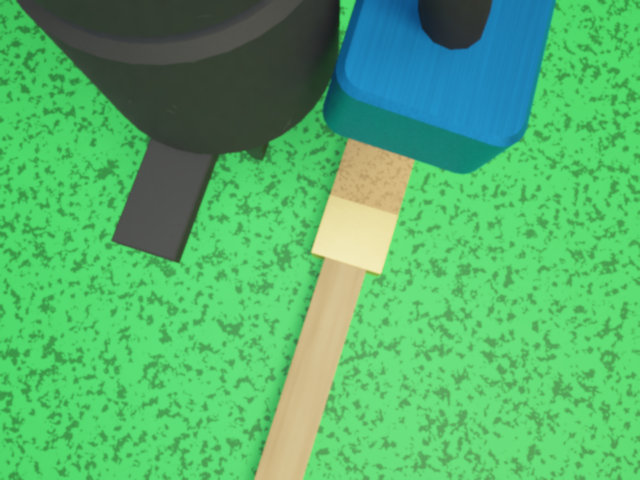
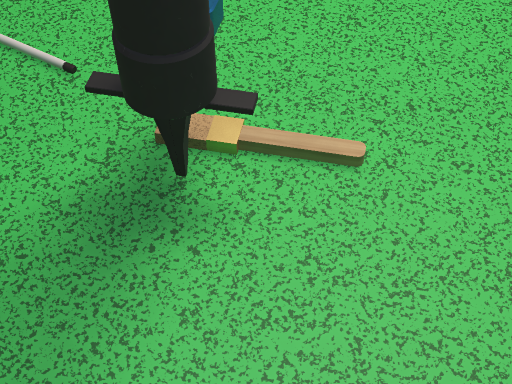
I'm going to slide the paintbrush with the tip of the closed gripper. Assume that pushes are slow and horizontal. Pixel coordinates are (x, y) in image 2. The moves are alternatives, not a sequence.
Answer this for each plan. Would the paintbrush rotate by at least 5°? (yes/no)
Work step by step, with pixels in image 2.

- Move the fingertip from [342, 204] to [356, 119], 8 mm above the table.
Center of mass: [248, 138]
Looking along the push, its line passes 87 mm right of the center of mass.
Pushing on the right turns it counterclockwise.
Answer: yes

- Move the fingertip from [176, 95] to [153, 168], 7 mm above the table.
Center of mass: [248, 138]
Looking along the push, its line passes 72 mm right of the center of mass.
Pushing on the right turns it counterclockwise.
Answer: yes

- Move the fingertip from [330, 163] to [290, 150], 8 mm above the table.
Center of mass: [248, 138]
Looking along the push, its line passes 1 mm left of the center of mass.
That leaves almost no lever to turn it.
Answer: no

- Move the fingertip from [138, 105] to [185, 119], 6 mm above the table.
Center of mass: [248, 138]
The line of the push goes through the center of mass.
That leaves almost no lever to turn it.
Answer: no

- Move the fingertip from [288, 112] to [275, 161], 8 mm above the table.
Center of mass: [248, 138]
Looking along the push, its line passes 28 mm left of the center of mass.
Pushing on the left turns it clockwise.
Answer: yes

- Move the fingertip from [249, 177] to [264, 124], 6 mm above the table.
Center of mass: [248, 138]
Looking along the push, its line passes 10 mm right of the center of mass.
Pushing on the right turns it counterclockwise.
Answer: yes

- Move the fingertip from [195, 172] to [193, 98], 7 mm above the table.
Center of mass: [248, 138]
Looking along the push, its line passes 45 mm left of the center of mass.
Pushing on the left turns it clockwise.
Answer: yes

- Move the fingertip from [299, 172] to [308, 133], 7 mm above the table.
Center of mass: [248, 138]
Looking along the push, its line passes 49 mm right of the center of mass.
Pushing on the right turns it counterclockwise.
Answer: yes
